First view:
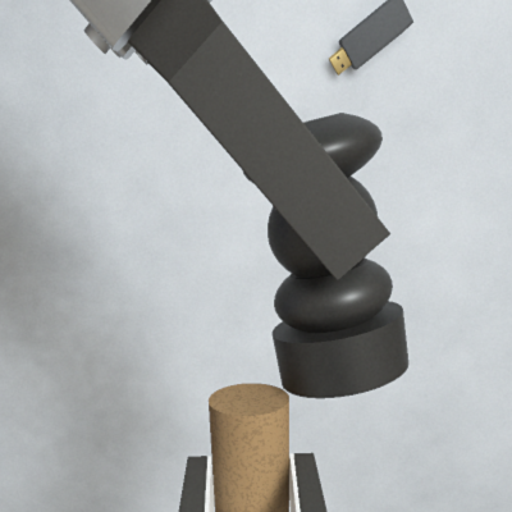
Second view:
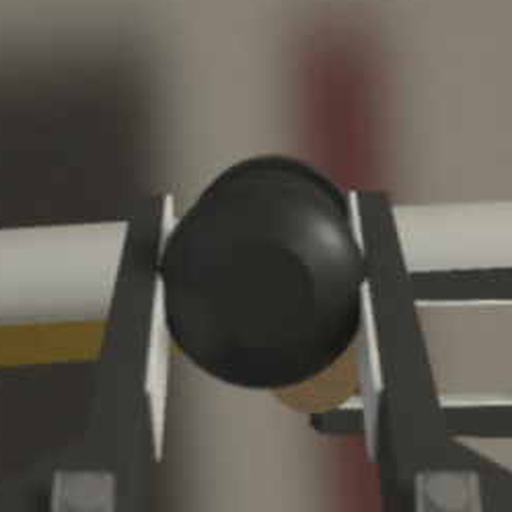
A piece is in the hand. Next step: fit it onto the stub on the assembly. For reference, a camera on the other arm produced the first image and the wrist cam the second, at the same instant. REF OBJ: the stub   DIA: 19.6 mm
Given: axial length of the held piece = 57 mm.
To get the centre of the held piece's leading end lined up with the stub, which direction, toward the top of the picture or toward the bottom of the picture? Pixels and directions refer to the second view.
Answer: Down
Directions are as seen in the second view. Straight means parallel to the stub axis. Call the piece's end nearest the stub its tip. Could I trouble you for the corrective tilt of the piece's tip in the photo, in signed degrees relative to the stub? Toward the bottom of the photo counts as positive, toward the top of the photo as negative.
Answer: +10.1°
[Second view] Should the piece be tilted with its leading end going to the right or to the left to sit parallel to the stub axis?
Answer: Left
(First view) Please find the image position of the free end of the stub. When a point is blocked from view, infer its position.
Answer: (248, 398)
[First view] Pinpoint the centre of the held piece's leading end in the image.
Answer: (343, 373)
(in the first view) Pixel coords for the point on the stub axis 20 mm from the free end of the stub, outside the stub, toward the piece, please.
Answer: (246, 317)
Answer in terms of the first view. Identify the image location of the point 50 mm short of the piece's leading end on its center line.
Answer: (311, 155)
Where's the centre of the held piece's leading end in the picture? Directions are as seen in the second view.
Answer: (273, 236)
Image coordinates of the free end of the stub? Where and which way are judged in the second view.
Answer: (312, 361)
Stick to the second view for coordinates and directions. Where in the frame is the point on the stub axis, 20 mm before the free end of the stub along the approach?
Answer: (317, 370)
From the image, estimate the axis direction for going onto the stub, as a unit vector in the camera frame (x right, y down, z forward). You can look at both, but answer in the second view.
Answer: [0.06, 0.07, 1.00]
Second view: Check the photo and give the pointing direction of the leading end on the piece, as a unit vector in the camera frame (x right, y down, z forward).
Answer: [0.10, -0.10, 0.99]
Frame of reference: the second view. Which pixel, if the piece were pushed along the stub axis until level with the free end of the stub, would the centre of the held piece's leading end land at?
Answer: (273, 236)
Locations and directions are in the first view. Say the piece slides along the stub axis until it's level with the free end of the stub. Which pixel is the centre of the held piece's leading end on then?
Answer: (343, 384)
